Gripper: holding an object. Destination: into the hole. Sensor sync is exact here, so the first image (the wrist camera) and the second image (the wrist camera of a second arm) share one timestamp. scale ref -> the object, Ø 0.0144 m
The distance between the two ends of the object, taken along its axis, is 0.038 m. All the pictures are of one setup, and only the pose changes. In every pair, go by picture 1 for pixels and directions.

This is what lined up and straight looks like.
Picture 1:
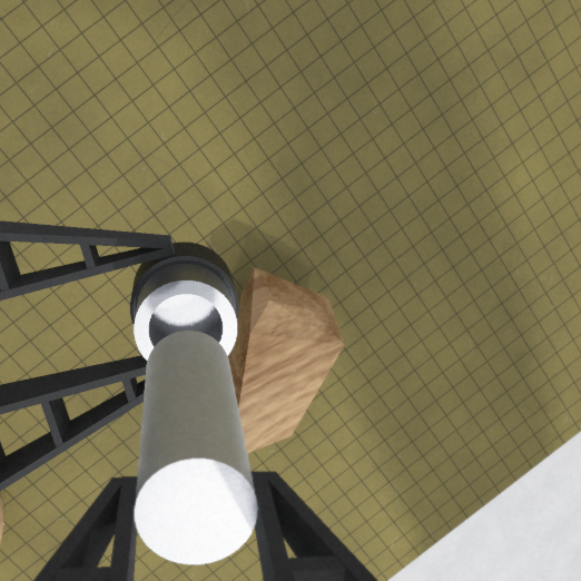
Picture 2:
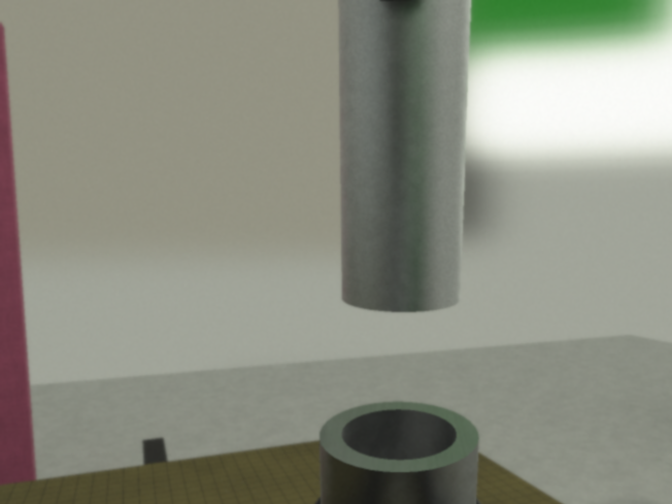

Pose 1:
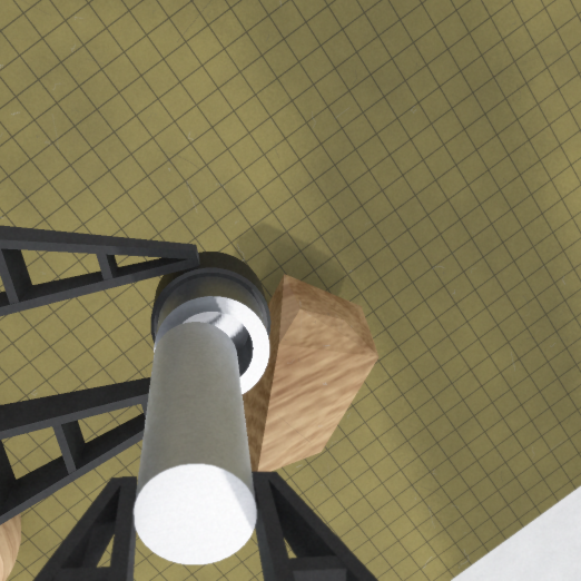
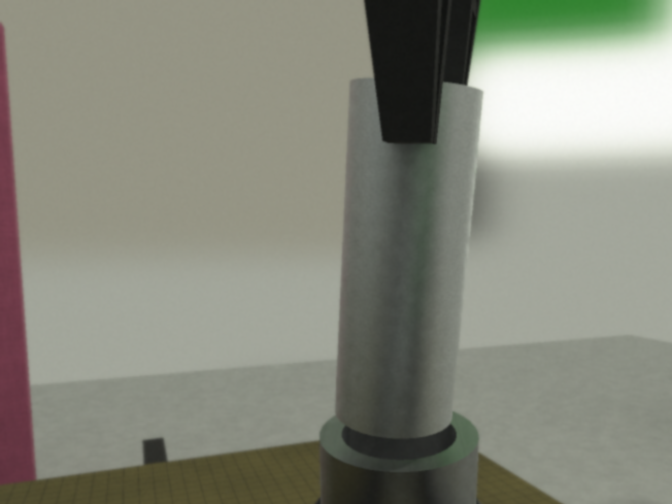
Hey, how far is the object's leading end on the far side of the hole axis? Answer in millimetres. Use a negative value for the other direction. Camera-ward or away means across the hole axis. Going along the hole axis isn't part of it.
0
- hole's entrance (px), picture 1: (211, 350)
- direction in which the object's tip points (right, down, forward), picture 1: [-0.03, -0.32, 0.95]

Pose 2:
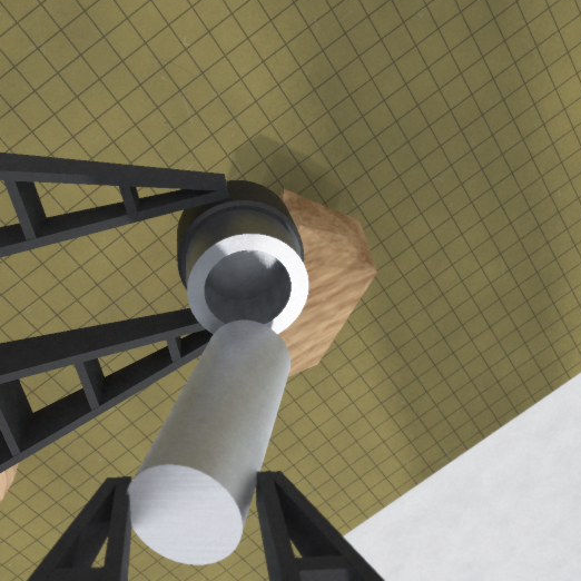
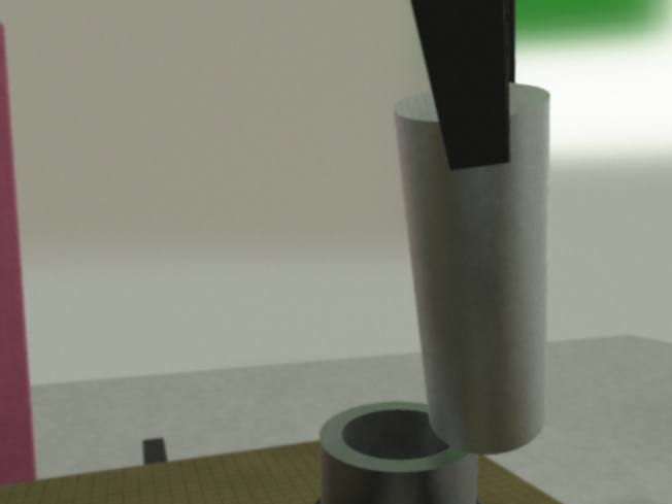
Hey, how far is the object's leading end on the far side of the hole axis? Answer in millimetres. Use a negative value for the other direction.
11
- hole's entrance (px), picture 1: (248, 290)
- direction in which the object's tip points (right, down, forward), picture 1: [0.25, -0.34, 0.91]

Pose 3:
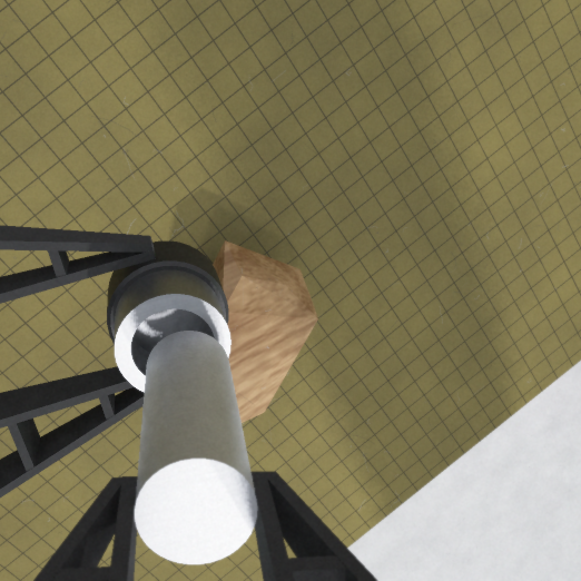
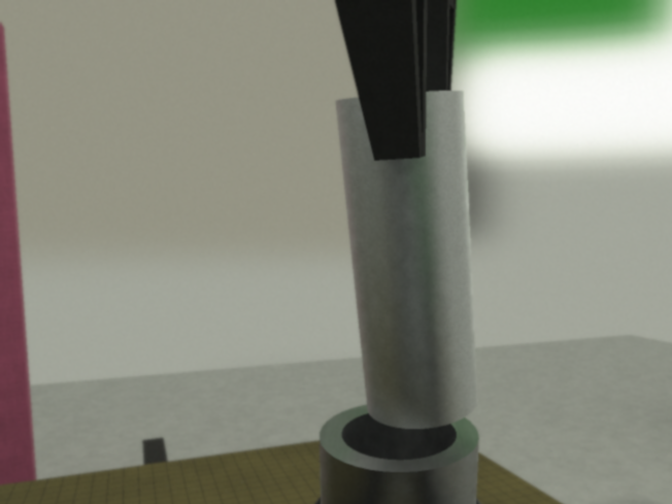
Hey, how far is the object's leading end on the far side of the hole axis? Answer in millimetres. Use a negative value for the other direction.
3
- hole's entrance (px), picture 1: (173, 347)
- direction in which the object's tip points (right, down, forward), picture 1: [-0.06, -0.27, 0.96]

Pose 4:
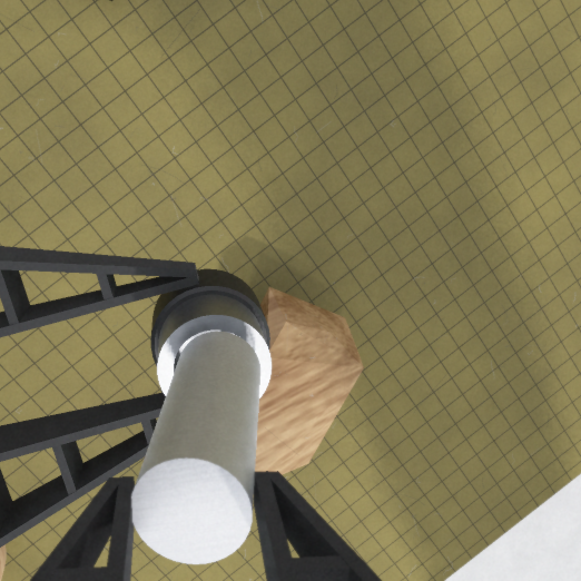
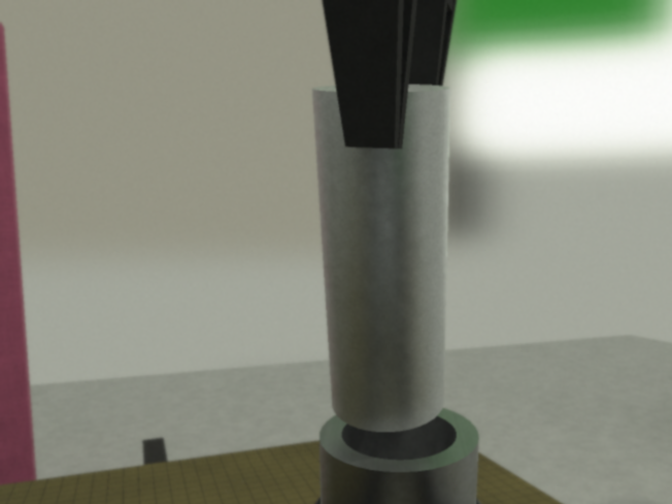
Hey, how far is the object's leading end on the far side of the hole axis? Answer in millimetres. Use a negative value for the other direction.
-2
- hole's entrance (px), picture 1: (214, 368)
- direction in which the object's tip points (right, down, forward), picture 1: [0.10, -0.26, 0.96]

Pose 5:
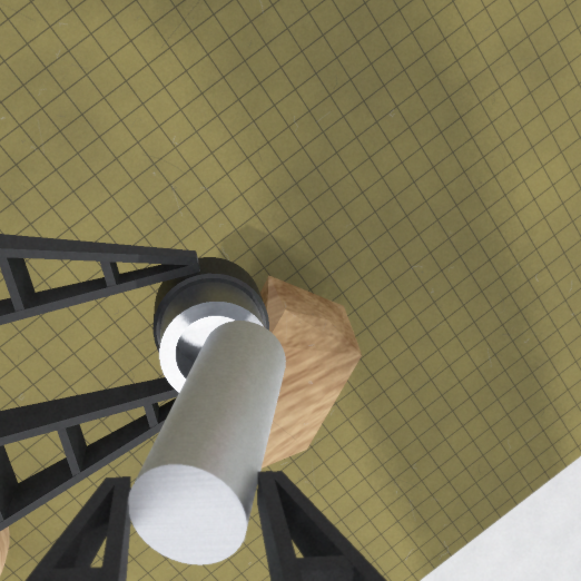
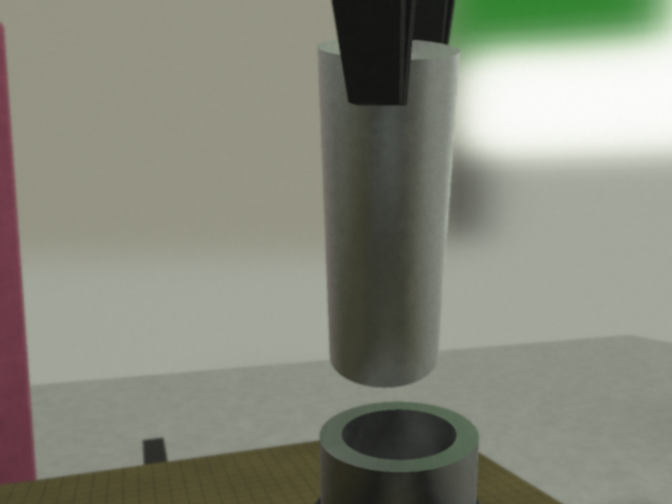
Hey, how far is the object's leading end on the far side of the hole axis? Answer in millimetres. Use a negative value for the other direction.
-2
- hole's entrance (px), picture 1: (215, 353)
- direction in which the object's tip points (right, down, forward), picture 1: [0.22, -0.33, 0.92]
